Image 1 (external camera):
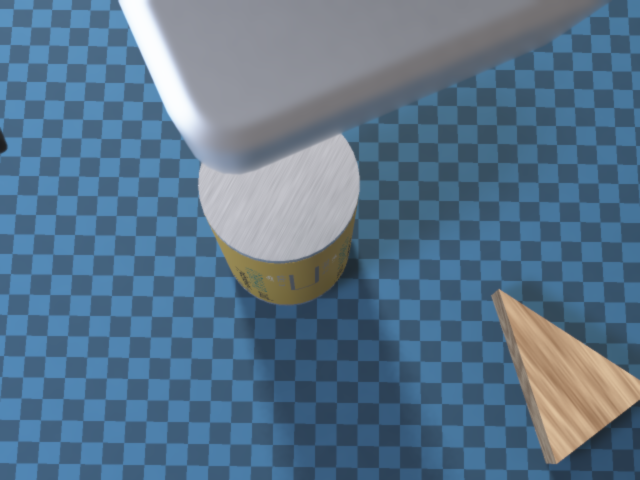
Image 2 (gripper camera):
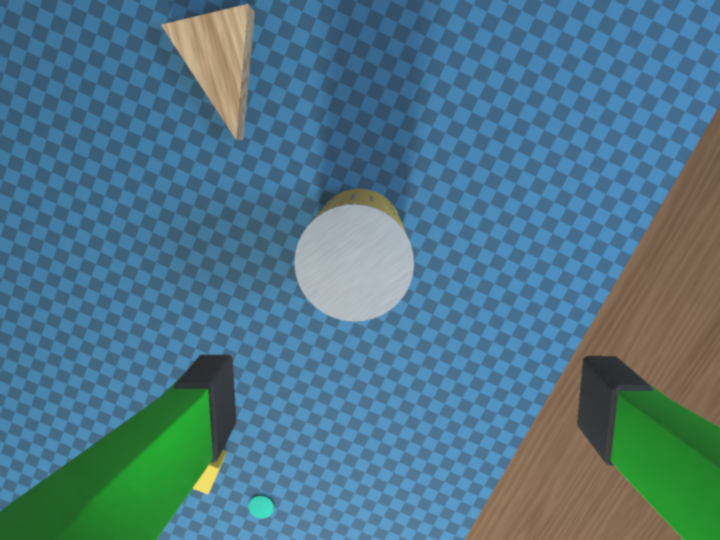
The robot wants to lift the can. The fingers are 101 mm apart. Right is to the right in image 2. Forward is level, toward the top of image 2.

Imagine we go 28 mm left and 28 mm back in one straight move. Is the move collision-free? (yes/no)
yes
